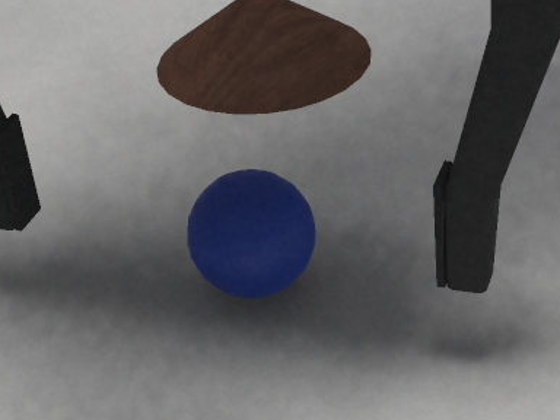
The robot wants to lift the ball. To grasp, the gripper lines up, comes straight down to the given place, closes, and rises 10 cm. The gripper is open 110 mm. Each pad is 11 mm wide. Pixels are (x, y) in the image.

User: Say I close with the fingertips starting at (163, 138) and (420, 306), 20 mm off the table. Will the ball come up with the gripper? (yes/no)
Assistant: yes
